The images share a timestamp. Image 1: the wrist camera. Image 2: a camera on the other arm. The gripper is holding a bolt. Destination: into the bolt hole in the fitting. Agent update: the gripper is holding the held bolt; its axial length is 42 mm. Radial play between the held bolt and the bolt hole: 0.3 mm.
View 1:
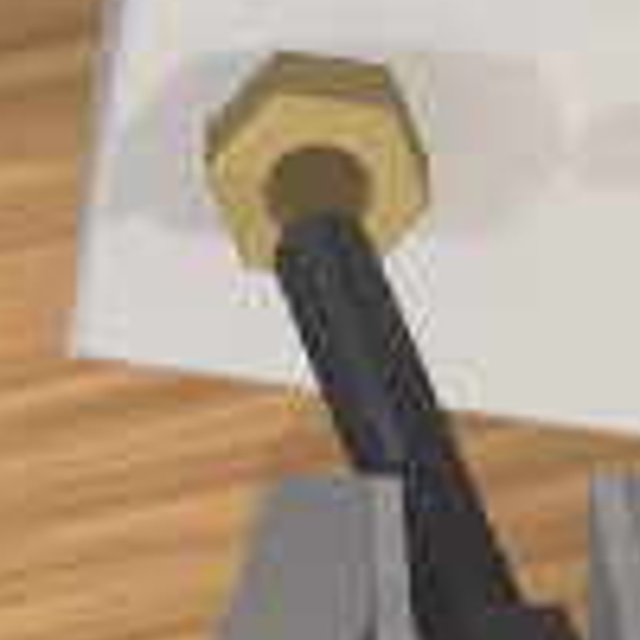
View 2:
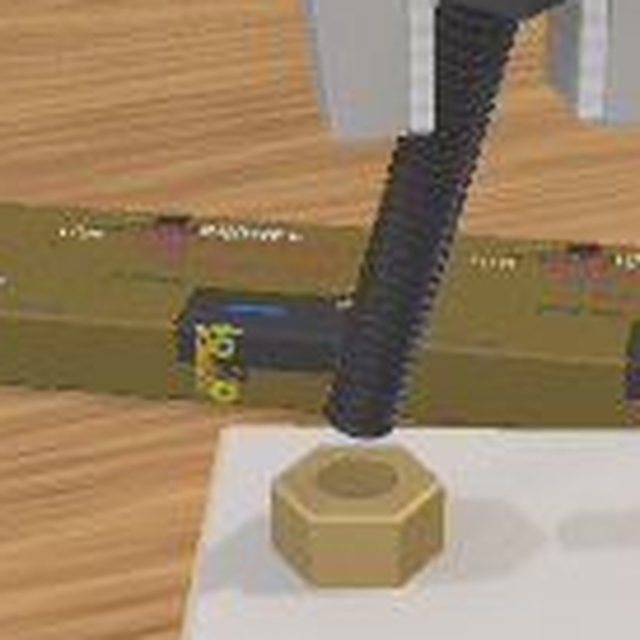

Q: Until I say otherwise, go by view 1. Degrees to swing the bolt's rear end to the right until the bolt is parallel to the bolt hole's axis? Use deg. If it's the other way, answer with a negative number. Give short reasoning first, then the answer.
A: Tip at [319, 248]
30 mm back along its center line: [458, 589]
If it were straight, that would be at [325, 529]
The difference has a component of 132.0 px to the right
At about 19.48 px/mm, that's 132.0 / 19.48 = 6.8 mm
Its rear end leans asin(6.8 / 30) = 13° that way, so its tip points to the left
So: -13
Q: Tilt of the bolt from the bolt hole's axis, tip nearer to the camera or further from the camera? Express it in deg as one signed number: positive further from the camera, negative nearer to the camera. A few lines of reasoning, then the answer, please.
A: Tip at [319, 248]
30 mm back along its center line: [458, 589]
If it were straight, that would be at [325, 529]
The difference has a component of 75.3 px further from the camera
At about 16.47 px/mm, that's 75.3 / 16.47 = 4.6 mm
Its rear end leans asin(4.6 / 30) = 9° that way, so its tip points nearer to the camera
So: -9
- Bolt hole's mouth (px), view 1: [318, 192]
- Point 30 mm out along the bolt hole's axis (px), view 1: [324, 458]
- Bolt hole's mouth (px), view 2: [357, 478]
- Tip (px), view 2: [357, 418]
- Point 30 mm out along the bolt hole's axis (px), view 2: [353, 110]
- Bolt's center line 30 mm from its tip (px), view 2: [461, 67]
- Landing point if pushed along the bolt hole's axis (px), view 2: [358, 483]
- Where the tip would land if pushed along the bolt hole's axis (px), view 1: [318, 202]
